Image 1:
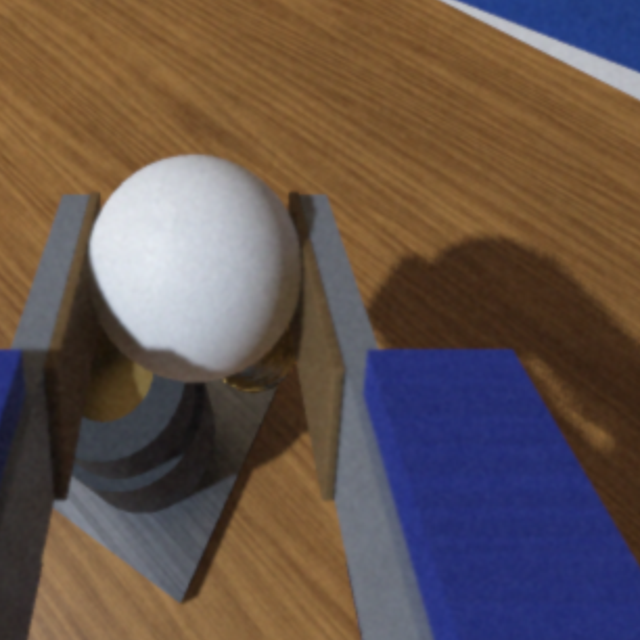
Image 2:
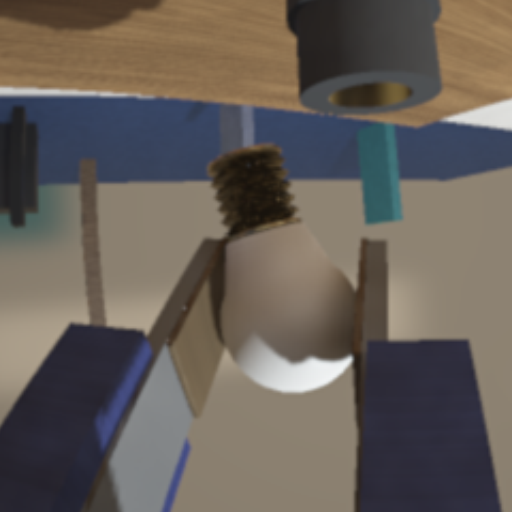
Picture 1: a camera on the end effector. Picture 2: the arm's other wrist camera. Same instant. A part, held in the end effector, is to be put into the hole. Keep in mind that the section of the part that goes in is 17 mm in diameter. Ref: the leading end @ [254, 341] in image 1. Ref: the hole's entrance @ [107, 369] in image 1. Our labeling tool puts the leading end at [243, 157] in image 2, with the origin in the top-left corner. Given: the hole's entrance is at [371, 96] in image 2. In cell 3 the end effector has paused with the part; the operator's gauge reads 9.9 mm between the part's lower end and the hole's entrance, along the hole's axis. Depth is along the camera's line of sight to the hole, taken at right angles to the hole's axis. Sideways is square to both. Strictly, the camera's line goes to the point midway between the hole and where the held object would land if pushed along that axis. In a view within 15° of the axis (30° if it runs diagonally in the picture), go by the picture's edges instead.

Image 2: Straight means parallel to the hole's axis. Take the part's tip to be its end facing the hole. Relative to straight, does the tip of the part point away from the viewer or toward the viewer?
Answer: away
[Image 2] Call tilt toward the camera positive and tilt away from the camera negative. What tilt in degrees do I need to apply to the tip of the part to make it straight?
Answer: +2°
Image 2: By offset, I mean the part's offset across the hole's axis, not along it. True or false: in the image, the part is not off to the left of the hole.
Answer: False
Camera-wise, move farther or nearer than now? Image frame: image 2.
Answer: Nearer
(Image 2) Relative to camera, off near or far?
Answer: Far
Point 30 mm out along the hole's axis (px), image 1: [71, 313]
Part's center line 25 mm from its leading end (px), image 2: [276, 271]
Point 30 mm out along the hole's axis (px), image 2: [384, 241]
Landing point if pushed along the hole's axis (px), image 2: [242, 112]
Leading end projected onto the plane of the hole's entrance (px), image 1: [255, 358]
